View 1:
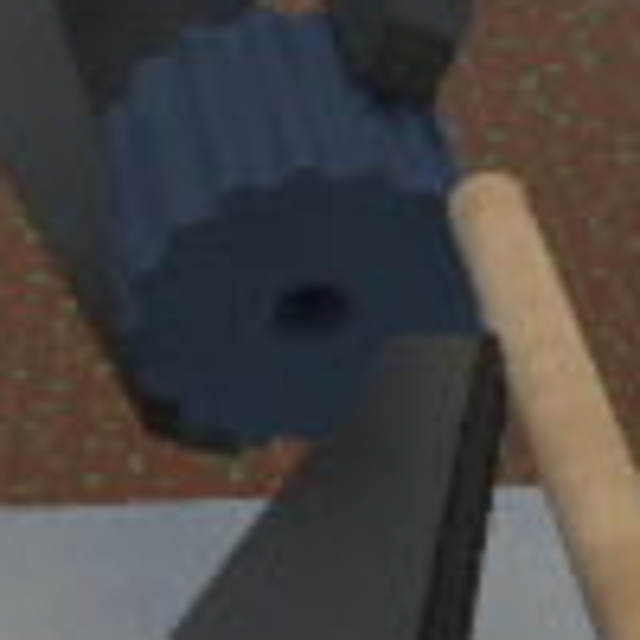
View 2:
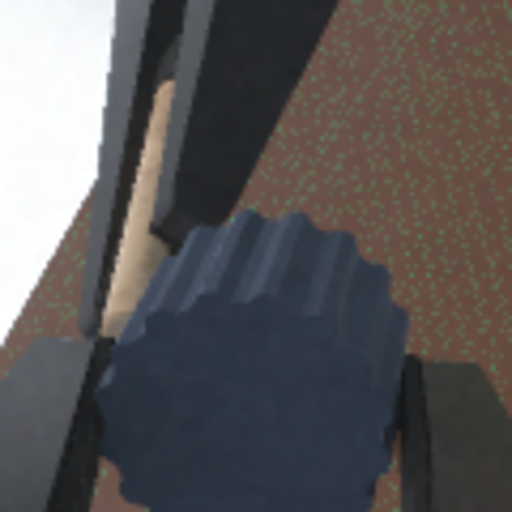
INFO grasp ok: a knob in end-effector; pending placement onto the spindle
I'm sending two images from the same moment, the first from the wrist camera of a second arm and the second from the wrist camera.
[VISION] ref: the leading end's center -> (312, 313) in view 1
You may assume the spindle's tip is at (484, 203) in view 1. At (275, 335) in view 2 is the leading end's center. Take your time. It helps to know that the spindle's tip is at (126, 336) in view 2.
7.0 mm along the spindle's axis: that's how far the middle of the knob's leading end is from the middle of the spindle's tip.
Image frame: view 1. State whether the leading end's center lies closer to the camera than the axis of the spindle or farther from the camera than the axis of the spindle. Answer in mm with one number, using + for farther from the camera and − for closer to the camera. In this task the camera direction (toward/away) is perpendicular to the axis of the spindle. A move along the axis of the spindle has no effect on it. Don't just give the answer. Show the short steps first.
View 1: leading end at (312, 313), spindle at (484, 203)
View 2: leading end at (275, 335), spindle at (126, 336)
Let g be the gap along the axis, d the offset away from view 1's camera, and s the offset to the right in view 1
s ≈ -16.2 mm
In view 1 it looks -3.6 mm out along the axis: 0.52 g - 0.85 d - 0.07 s = -3.6
In view 2 it looks -3.6 mm out along the axis: 0.54 g + 0.43 d + 0.72 s = -3.6
Solving: g = 7.1 mm, d = 9.9 mm
Final answer: +9.9
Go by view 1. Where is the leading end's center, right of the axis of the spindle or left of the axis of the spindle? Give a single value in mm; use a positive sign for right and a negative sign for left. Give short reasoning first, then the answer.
Leading end at (312, 313), spindle at (484, 203)
Gap along the axis ≈ 7.0 mm
Pushed straight on, it lands at (323, 358)
Its miss has a component of 199.3 px left
Scale that way ≈ 12.3 px/mm
Offset = 199.3 / 12.3 = 16.2 mm
Final answer: -16.2
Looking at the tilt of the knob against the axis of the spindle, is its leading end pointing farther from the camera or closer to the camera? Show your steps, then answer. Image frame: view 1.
Leading end at (312, 313)
20 mm back along its center line: (273, 171)
If it were straight, that would be at (285, 199)
The difference has a component of 31.2 px closer to the camera
At about 9.61 px/mm, that's 31.2 / 9.61 = 3.2 mm
Its back end leans asin(3.2 / 20) = 9° that way, so its leading end points farther from the camera
Final answer: Farther
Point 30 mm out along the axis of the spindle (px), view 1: (423, 42)
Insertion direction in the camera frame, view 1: [0.24, 0.53, -0.82]
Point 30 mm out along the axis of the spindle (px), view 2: (94, 487)
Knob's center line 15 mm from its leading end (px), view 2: (254, 394)
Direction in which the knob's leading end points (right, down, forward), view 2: [0.13, -0.42, 0.90]
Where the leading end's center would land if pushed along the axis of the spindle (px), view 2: (277, 304)
